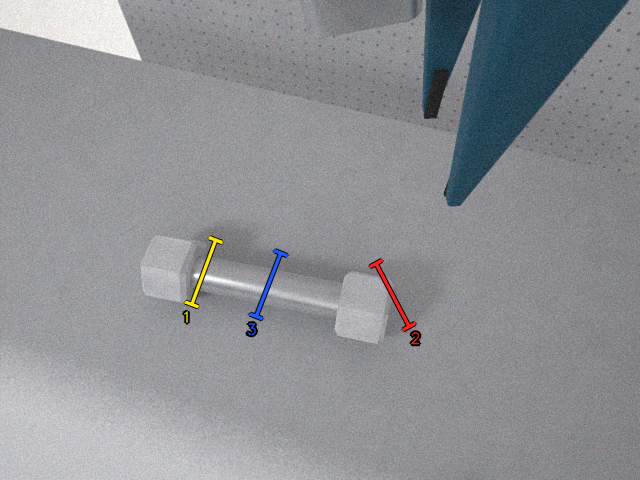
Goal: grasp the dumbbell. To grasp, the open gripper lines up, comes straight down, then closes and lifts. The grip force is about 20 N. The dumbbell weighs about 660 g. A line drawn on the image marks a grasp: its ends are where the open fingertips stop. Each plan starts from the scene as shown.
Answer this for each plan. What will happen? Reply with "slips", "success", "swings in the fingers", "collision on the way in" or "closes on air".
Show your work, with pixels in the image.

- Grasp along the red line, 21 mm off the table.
Open fingertips: [376, 263] and [409, 326]
Way in: clear.
The fingers overlap it by 18 mm from their tips.
They meet a corner or a slope.
That's too steep for friction to hold.
Answer: slips

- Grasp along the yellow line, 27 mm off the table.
Open fingertips: [191, 304] and [215, 240]
Way in: clear.
The fingers overlap it by 5 mm from their tips.
They meet a corner or a slope.
That's too steep for friction to hold.
Answer: slips
